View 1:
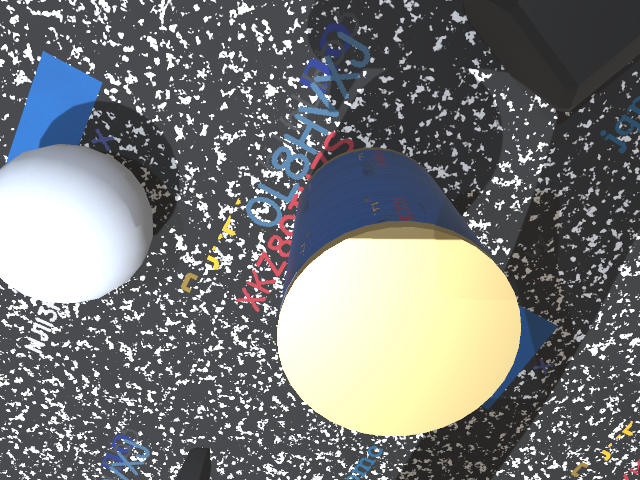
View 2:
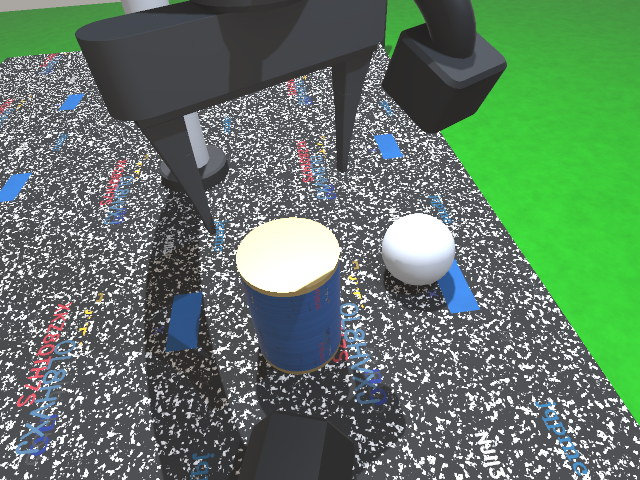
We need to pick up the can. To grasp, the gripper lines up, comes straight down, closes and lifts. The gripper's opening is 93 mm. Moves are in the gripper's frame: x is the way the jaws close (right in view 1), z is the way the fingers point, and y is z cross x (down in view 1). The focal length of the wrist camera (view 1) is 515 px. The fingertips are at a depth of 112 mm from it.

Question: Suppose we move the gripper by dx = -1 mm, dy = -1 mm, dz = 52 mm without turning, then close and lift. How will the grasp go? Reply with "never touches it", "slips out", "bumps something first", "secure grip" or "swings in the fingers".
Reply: secure grip
